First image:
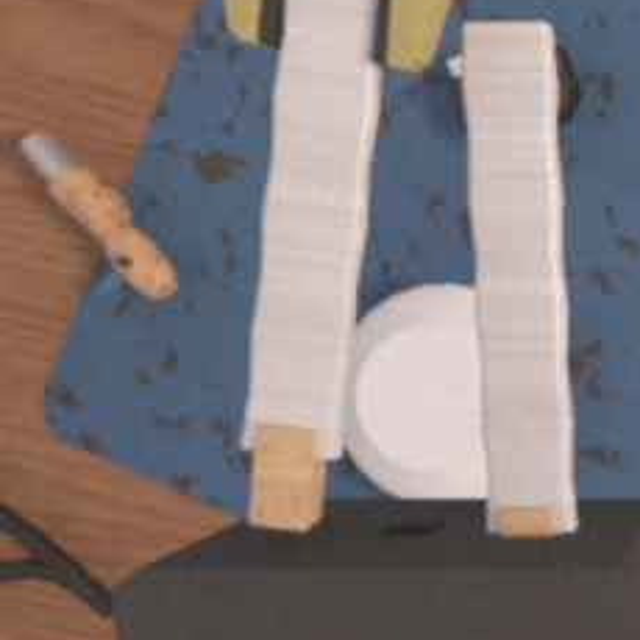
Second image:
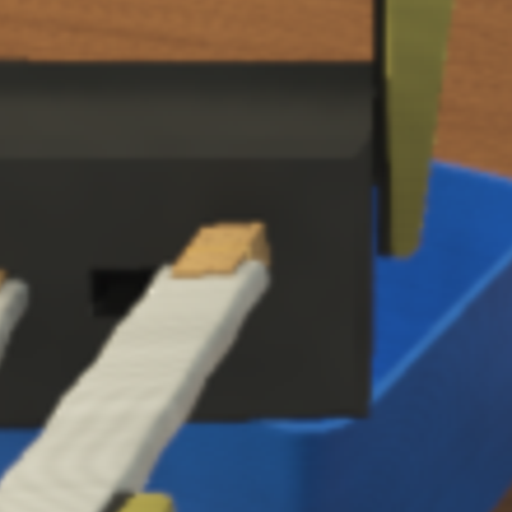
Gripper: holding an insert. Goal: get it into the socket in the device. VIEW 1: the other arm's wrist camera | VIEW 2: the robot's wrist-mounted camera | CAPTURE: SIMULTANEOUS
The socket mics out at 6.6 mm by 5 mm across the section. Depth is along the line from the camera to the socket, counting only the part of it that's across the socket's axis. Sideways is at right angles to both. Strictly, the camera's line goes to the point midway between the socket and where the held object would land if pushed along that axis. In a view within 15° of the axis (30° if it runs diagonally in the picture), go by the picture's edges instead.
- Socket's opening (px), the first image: (410, 529)
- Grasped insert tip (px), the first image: (284, 522)
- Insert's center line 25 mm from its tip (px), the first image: (307, 294)
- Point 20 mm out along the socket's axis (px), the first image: (398, 354)
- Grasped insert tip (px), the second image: (237, 244)
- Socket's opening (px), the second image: (126, 293)
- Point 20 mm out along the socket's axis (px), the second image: (92, 387)
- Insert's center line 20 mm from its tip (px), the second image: (175, 335)
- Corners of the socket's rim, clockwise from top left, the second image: (89, 270), (160, 269), (162, 316), (91, 318)
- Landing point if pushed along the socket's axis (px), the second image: (239, 234)
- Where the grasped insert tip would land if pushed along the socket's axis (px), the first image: (286, 545)

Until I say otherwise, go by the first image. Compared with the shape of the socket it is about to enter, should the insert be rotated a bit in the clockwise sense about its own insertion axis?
Yes

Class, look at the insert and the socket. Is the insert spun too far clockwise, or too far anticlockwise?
anticlockwise

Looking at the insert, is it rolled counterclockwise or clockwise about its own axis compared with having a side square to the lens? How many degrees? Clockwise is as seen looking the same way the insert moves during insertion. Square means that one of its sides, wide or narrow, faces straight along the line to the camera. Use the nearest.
20 deg clockwise

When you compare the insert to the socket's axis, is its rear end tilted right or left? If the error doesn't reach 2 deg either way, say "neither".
Right

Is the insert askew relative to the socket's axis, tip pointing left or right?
Left

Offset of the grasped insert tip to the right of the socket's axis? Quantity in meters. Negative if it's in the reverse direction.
-0.0123

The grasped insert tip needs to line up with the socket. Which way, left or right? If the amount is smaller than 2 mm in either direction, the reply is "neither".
Right
